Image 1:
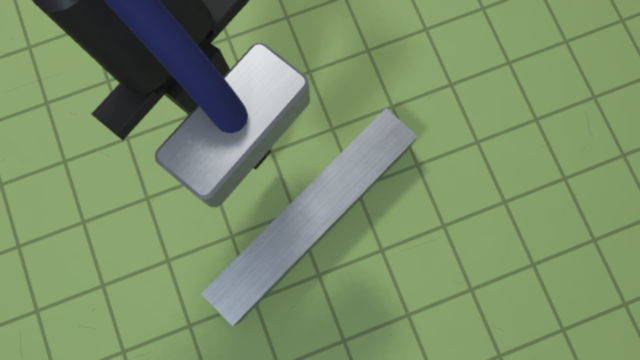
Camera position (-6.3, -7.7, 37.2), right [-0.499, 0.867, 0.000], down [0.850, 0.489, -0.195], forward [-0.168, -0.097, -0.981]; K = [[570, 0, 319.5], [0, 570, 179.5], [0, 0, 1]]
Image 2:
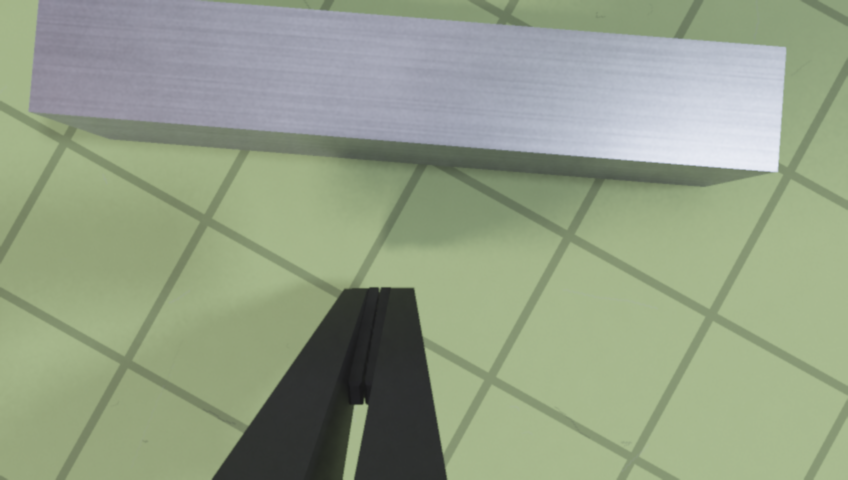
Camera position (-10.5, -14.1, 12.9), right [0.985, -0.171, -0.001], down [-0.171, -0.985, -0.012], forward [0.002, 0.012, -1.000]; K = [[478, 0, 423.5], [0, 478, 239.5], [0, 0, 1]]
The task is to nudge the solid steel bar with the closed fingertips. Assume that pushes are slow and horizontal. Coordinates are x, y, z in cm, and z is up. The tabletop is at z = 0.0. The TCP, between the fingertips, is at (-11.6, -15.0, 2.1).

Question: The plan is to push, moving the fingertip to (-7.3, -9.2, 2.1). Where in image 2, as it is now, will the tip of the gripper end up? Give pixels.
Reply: (524, 6)

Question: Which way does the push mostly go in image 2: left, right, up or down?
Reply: up

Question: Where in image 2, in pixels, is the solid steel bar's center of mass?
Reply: (409, 98)

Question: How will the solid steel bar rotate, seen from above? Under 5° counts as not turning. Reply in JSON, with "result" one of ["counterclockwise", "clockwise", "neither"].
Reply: {"result": "counterclockwise"}
